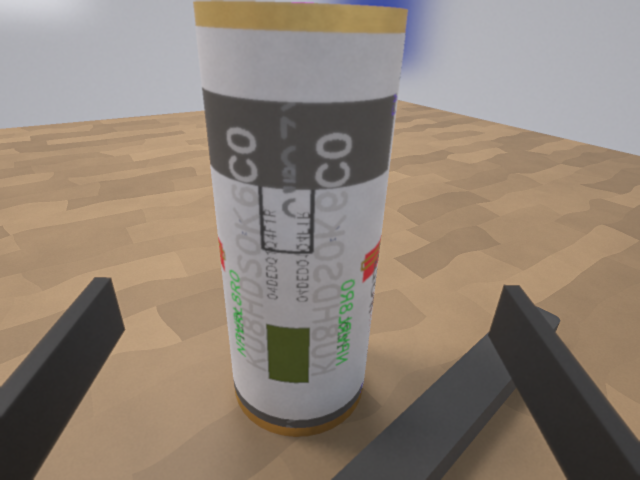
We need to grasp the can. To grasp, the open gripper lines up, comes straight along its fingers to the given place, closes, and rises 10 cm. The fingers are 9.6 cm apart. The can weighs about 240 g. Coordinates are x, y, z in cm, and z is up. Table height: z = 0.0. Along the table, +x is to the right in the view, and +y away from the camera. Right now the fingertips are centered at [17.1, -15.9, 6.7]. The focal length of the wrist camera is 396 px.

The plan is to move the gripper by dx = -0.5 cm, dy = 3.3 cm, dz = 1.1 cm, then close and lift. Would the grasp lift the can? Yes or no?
Yes

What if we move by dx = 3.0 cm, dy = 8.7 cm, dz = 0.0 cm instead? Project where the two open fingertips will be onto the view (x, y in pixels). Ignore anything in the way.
[274, 182] and [486, 188]

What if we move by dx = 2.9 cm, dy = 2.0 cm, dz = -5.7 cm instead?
[257, 394] and [514, 397]

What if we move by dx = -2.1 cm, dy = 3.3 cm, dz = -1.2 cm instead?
[108, 267] and [389, 273]
